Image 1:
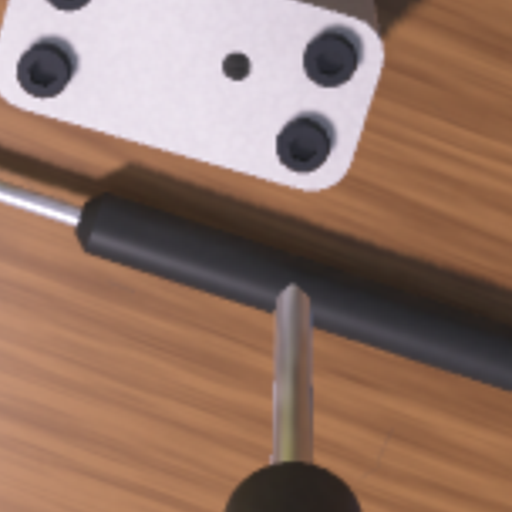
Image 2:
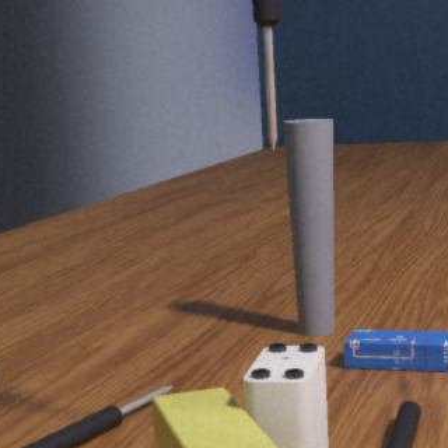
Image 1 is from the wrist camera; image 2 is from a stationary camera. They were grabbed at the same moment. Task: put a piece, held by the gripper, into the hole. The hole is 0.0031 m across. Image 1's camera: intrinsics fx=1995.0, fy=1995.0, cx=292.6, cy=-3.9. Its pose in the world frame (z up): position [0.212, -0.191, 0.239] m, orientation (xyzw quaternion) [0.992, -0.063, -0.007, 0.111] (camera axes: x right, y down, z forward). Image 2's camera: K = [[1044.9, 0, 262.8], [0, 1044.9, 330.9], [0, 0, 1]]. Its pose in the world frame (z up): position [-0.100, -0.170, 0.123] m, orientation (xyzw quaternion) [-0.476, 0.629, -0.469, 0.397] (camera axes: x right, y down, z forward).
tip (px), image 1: (293, 286)
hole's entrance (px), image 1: (236, 66)
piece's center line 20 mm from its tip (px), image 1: (292, 398)
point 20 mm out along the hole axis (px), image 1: (231, 120)
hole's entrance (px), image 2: (284, 358)
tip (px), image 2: (273, 150)
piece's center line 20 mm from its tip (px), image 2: (270, 81)
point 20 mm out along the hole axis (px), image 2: (281, 294)
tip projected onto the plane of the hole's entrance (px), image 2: (283, 353)
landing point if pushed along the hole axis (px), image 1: (293, 70)

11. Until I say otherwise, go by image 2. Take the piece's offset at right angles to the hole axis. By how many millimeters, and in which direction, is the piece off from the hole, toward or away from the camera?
5.9 mm away from the camera

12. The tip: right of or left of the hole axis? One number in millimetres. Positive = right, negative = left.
-0.3

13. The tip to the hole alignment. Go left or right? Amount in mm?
0.3 mm right

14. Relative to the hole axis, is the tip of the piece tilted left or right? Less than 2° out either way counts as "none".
none

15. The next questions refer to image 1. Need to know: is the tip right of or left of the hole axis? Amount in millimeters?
5.9 mm right

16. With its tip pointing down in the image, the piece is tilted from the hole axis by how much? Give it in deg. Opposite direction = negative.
0
